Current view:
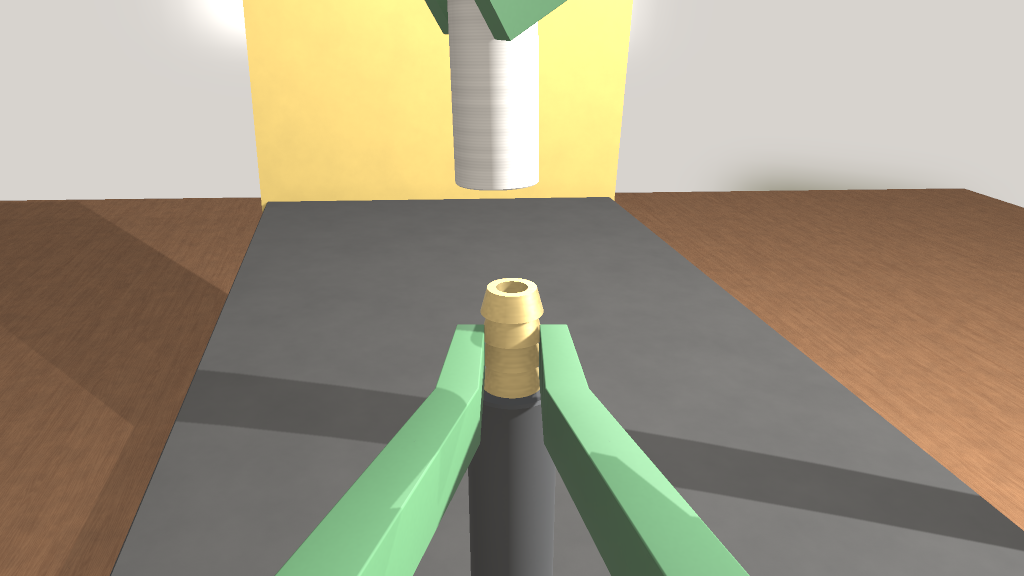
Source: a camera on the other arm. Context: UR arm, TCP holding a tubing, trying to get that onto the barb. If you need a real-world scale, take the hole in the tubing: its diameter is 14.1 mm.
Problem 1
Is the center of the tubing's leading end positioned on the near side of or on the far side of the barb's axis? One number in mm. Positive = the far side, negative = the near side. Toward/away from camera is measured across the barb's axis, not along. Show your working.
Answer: Leading end at (497, 182), barb at (512, 287)
Gap along the axis ≈ 22.8 mm
Pushed straight on, it lands at (497, 288)
Its miss has a component of 1.5 px to the near side
Scale that way ≈ 1.76 px/mm
Offset = 1.5 / 1.76 = 0.9 mm
Answer: -0.9
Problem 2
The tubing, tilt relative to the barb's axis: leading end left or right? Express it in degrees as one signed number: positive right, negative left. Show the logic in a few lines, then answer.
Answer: Leading end at (497, 182)
20 mm back along its center line: (494, 78)
If it were straight, that would be at (496, 78)
The difference has a component of 1.9 px left
At about 5.27 px/mm, that's 1.9 / 5.27 = 0.4 mm
Its tail end leans asin(0.4 / 20) = 1° that way, so its leading end points right
Answer: 1
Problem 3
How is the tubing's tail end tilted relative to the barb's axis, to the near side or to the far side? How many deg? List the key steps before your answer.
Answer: If it were straight, the tubing would be seen about 76° from end-on
It's seen about 79° from end-on
Its tail end leans 79 - 76 = 3° to the far side, so its leading end points to the near side
Answer: Far side, 3°
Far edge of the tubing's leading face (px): (497, 174)
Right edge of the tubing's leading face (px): (538, 181)
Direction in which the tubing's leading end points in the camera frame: [0.02, 0.94, 0.33]
